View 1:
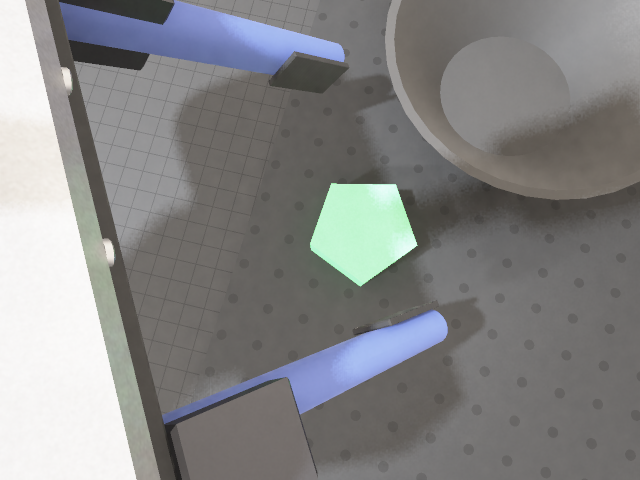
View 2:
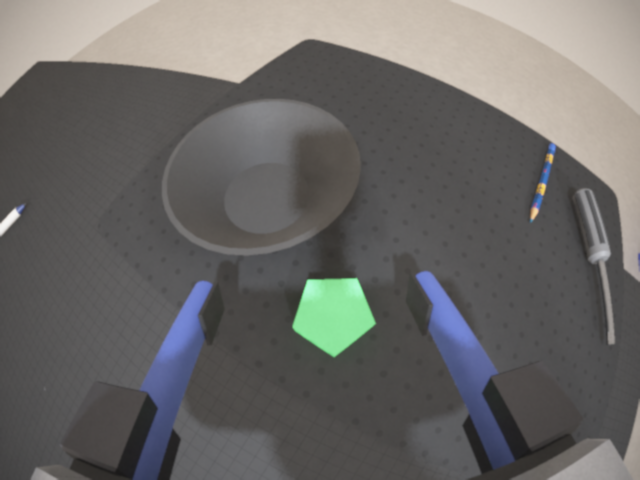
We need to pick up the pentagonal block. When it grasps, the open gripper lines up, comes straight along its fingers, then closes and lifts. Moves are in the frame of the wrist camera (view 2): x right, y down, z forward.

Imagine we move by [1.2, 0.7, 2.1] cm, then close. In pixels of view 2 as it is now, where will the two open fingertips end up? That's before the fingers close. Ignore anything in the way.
[254, 301] and [415, 292]

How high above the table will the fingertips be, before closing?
1.2 cm

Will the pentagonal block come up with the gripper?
Yes
